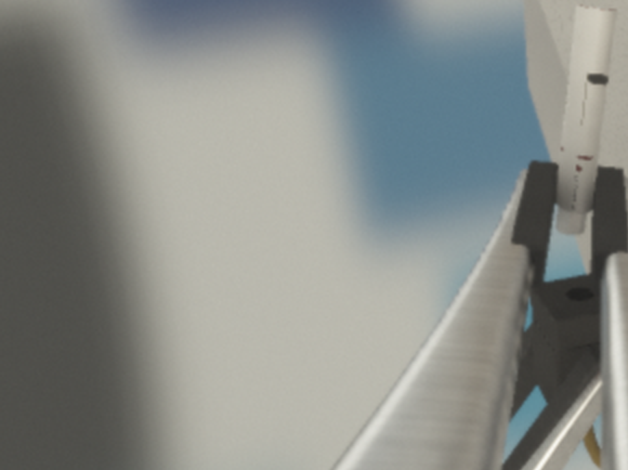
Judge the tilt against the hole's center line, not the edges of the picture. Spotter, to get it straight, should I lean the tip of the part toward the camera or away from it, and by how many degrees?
Away from the camera, 3°
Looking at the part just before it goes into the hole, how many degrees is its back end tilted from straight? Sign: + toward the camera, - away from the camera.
-3°
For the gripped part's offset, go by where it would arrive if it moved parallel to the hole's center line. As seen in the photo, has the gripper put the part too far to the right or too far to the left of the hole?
It has put it too far to the left.
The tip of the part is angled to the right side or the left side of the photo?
It is angled to the left side.
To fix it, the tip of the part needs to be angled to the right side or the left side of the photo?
It needs to be angled to the right side.
